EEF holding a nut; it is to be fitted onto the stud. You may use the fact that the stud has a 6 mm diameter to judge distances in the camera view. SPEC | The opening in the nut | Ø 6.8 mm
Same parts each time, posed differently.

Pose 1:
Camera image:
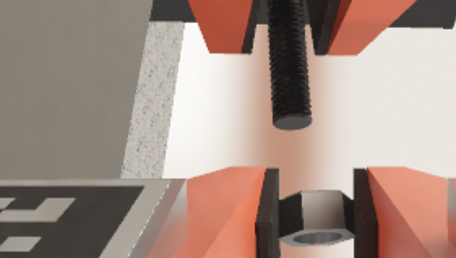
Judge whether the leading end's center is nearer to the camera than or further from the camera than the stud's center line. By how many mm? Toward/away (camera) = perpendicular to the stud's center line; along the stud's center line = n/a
2 mm further
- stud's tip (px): (292, 123)

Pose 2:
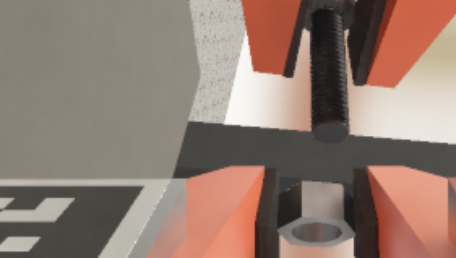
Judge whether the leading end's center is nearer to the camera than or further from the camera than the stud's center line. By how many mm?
1 mm further
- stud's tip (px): (330, 133)

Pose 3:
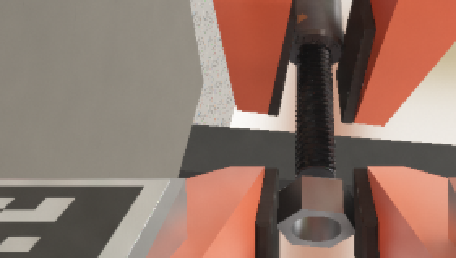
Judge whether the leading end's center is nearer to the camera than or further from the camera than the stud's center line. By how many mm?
0 mm
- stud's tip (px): (315, 178)

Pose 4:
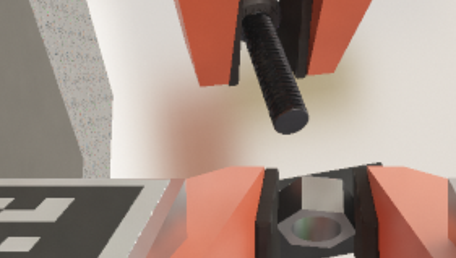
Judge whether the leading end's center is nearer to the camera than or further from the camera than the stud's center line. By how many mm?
0 mm
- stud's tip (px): (291, 122)

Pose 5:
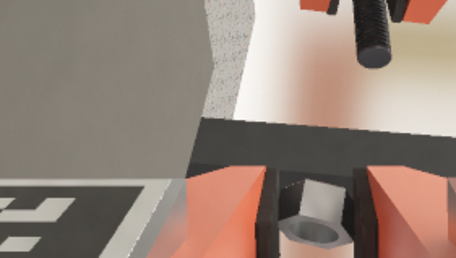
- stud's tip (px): (374, 58)

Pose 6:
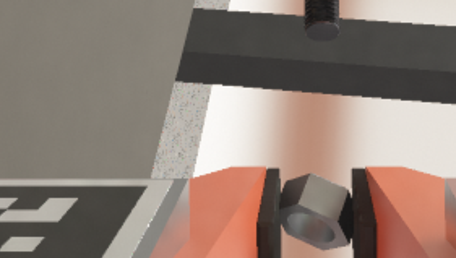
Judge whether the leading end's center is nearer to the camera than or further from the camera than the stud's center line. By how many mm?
1 mm further
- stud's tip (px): (322, 32)

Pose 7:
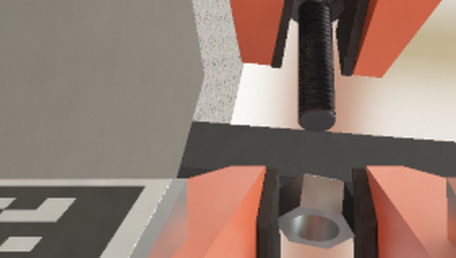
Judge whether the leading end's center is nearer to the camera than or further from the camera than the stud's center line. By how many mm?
1 mm further
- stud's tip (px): (316, 121)

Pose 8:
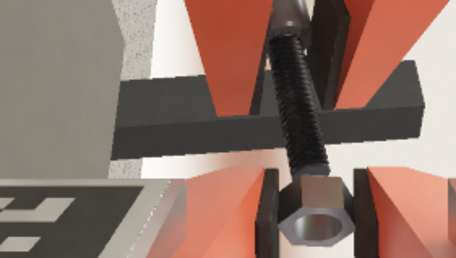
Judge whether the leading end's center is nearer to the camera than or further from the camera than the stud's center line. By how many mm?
0 mm
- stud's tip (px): (311, 175)
